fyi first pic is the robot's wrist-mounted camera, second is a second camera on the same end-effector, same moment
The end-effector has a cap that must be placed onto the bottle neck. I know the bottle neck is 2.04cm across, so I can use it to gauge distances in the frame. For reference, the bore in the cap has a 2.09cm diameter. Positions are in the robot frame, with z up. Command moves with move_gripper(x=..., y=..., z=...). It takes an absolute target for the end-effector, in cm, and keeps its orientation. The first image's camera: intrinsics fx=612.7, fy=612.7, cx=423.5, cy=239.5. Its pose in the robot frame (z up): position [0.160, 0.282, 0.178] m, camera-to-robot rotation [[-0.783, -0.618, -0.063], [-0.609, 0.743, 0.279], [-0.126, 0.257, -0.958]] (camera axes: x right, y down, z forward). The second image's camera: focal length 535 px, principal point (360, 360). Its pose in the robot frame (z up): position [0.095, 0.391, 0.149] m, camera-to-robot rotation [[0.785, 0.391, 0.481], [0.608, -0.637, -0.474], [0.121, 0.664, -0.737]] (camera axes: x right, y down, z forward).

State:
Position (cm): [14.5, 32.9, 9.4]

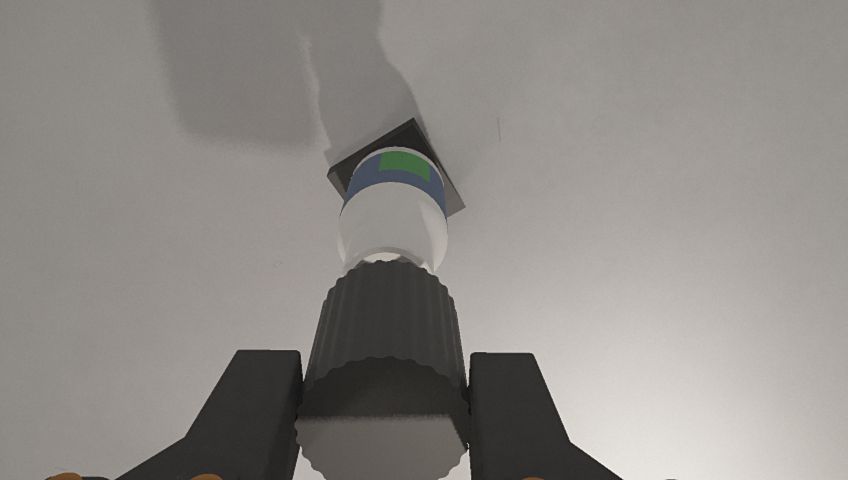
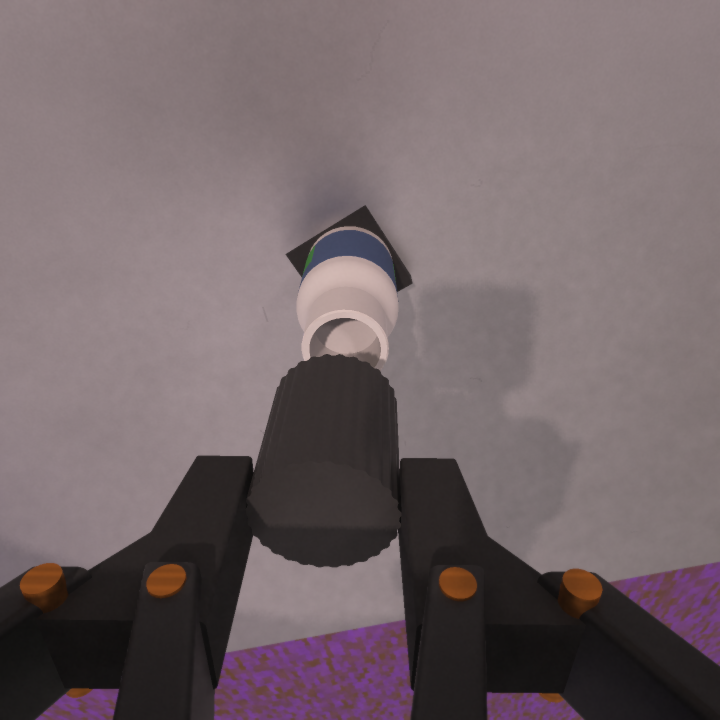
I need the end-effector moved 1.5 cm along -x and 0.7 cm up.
move_gripper(x=13.0, y=32.9, z=10.1)
